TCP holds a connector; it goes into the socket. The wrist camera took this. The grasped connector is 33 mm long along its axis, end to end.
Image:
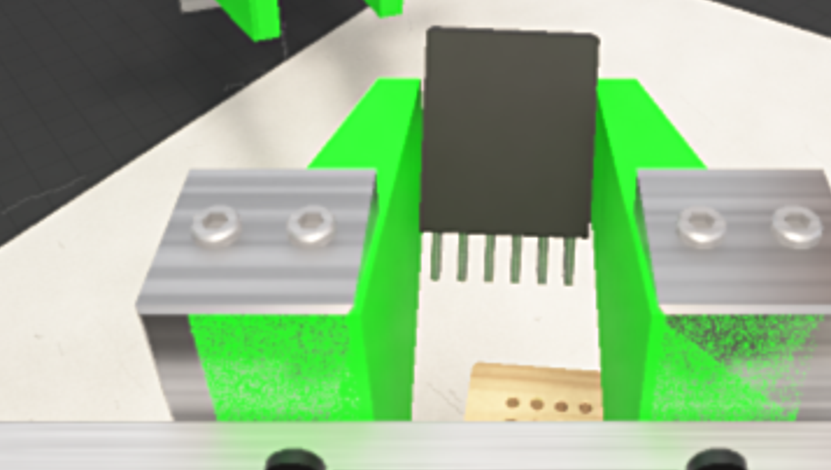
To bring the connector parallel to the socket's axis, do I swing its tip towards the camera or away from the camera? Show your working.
If it were straight, the connector would be seen about 43° from end-on
It's seen about 73° from end-on
Its tail end leans 73 - 43 = 30° away from the camera, so its tip points towards the camera
So: away

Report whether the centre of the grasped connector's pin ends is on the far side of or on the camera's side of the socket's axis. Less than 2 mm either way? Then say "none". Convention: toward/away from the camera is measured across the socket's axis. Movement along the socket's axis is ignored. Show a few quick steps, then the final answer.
Tip at [501, 278], socket at [573, 417]
Gap along the axis ≈ 22.4 mm
Pushed straight in, it lands at [502, 385]
Its miss has a component of 29.3 px away from the camera
Scale that way ≈ 5.93 px/mm
Offset = 29.3 / 5.93 = 4.9 mm
So: far side

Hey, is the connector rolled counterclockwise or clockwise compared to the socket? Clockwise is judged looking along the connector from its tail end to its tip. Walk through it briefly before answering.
Across its tip, its midline runs from [436, 275] to [567, 280]
Matched to the socket, that would run from [436, 273] to [567, 282]
So it's rolled about 5° counterclockwise
So: counterclockwise
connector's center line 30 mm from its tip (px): [511, 53]
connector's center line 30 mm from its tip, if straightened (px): [500, 97]
